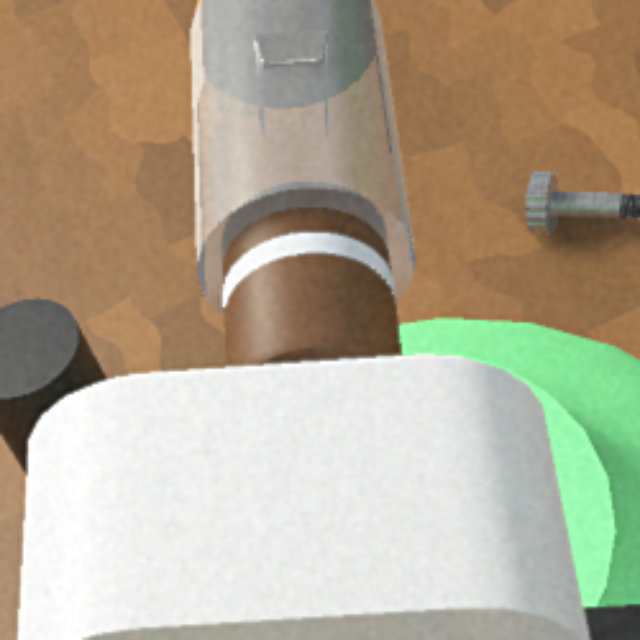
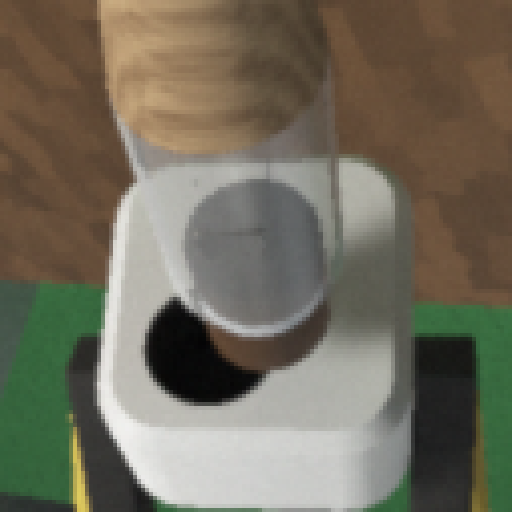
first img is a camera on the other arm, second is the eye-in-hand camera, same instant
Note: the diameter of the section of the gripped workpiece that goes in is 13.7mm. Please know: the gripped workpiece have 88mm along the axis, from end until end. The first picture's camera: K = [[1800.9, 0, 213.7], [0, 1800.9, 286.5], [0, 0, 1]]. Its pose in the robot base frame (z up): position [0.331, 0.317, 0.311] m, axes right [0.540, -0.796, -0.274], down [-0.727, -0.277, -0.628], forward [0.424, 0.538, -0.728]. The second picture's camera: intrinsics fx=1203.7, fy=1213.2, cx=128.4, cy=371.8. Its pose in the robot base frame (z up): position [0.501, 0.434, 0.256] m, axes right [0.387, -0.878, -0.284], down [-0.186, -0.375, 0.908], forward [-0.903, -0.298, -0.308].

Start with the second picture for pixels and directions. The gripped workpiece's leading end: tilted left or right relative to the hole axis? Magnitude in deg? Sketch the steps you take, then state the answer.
Leading end at (268, 317)
30 mm back along its center line: (237, 165)
If it were straight, that would be at (237, 165)
The difference has a component of 0.0 px left
At about 11.22 px/mm, that's 0.0 / 11.22 = 0.0 mm
Its tail end leans asin(0.0 / 30) = 0° that way
Final answer: 0°
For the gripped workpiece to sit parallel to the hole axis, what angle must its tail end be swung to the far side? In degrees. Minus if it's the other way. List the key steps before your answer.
If it were straight, the gripped workpiece would be seen about 28° from end-on
It's seen about 28° from end-on
Its tail end leans 28 - 28 = 0°
Final answer: 0
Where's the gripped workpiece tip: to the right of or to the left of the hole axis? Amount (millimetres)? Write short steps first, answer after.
Leading end at (268, 317), hole at (210, 343)
Gap along the axis ≈ 5.5 mm
Pushed straight in, it lands at (273, 339)
Its miss has a component of 61.7 px right
Scale that way ≈ 8.62 px/mm
Offset = 61.7 / 8.62 = 7.2 mm
Final answer: right, 7.2 mm
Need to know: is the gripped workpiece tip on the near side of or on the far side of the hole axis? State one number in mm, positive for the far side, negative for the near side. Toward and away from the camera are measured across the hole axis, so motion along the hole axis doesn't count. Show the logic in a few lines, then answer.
The second picture: leading end at (268, 317), hole at (210, 343)
The first picture: leading end at (318, 403), hole at (223, 463)
Let g be the gap along the axis, d the offset away from the second picture's camera, and s the offset to the right in the second picture
s ≈ 7.2 mm
In the second picture it looks 0.8 mm out along the axis: 0.45 g + 0.89 d - 0.05 s = 0.8
In the first picture it looks 4.2 mm out along the axis: 0.79 g - 0.6 d - 0.15 s = 4.2
Solving: g = 5.5 mm, d = -1.5 mm
Final answer: -1.5
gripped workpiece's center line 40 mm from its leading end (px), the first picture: (289, 68)
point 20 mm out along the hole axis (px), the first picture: (216, 269)
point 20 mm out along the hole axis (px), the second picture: (183, 258)
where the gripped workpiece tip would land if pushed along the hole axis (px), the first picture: (322, 461)
